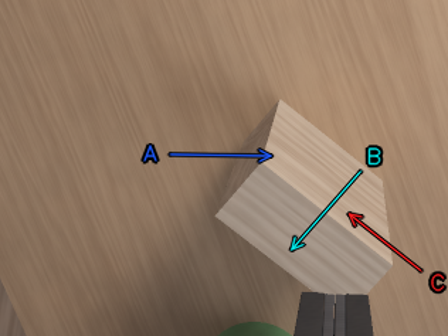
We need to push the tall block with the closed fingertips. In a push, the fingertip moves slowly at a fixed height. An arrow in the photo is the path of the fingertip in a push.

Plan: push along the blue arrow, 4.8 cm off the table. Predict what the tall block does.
It slides, and turns clockwise by about 15° (seen from above).
